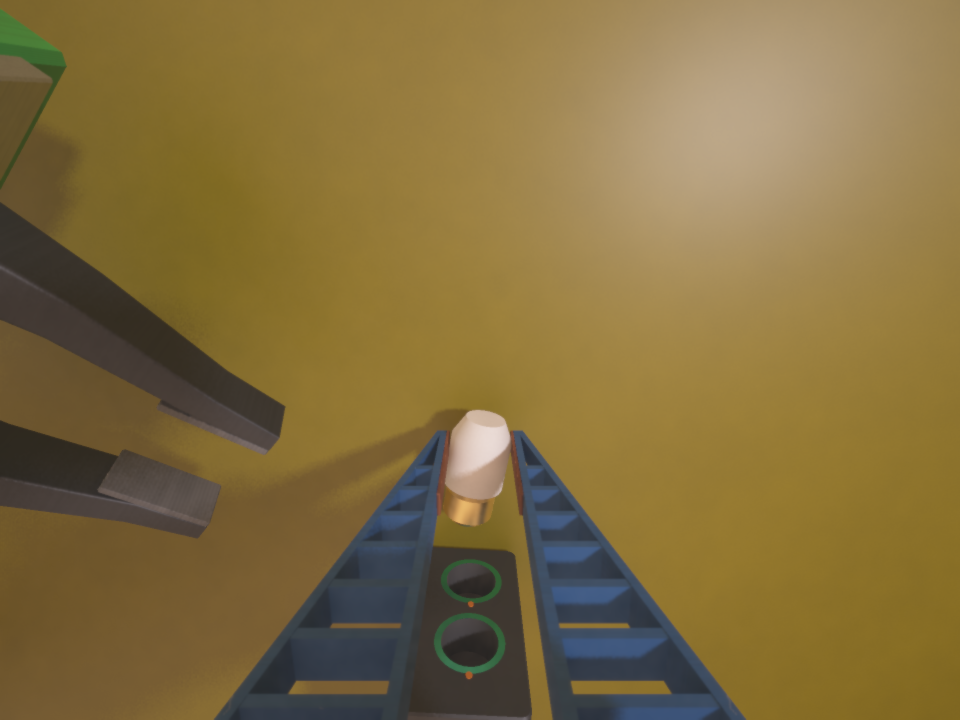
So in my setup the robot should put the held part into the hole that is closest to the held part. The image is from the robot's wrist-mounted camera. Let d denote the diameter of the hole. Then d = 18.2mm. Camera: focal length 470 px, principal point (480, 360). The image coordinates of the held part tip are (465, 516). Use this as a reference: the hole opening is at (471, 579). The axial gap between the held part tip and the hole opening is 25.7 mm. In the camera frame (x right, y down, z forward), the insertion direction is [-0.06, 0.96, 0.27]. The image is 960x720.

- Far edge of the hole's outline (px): (472, 563)
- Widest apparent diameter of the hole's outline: 49 px
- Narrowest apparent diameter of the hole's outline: 35 px
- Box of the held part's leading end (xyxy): [449, 506, 482, 526]
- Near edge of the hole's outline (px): (470, 598)
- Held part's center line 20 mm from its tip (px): (475, 467)
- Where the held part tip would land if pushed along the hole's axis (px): (462, 576)
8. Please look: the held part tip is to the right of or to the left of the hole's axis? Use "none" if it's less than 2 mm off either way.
Left
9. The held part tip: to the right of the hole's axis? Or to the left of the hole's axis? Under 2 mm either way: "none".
Left
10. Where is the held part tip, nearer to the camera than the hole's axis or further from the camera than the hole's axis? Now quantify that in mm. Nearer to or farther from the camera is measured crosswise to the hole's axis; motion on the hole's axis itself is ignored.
Further, 1.7 mm
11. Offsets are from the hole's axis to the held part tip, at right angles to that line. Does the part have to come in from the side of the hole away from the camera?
Yes
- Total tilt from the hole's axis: 6.9°
